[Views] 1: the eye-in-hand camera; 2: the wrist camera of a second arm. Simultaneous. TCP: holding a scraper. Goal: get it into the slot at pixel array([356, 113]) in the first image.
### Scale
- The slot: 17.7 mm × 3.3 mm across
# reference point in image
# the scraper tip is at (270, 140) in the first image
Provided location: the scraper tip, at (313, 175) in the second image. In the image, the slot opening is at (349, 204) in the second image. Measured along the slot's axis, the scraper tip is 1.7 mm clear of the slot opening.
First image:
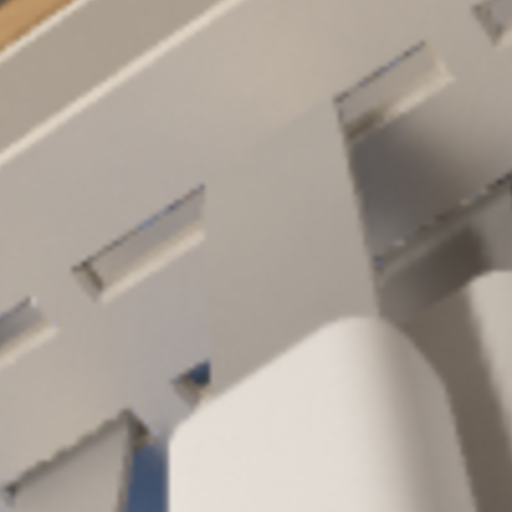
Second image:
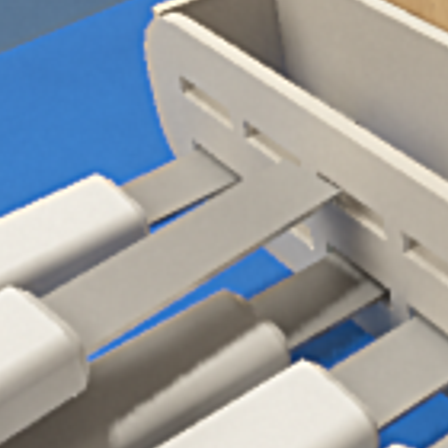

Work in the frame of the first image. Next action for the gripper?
Tilt the scraper's back end 4 deg left and 4 deg farther from the camera, pivoting on its tip. Move the scraper 0.0083 m right and 0.0024 m closer to the camera. Then push it straight in.
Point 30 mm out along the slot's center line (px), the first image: (359, 267)
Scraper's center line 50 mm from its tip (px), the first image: (303, 397)
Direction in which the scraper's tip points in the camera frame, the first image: [-0.10, -0.54, 0.83]
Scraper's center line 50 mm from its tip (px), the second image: (74, 320)
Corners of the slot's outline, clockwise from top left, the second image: (319, 176), (380, 219), (381, 234), (321, 190)
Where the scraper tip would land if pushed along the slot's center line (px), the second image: (321, 171)
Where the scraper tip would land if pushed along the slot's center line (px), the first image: (270, 132)

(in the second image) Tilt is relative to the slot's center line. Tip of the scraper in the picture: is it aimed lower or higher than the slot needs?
higher

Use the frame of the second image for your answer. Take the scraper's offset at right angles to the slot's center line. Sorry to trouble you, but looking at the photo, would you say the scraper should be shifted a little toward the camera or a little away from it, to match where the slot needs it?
toward
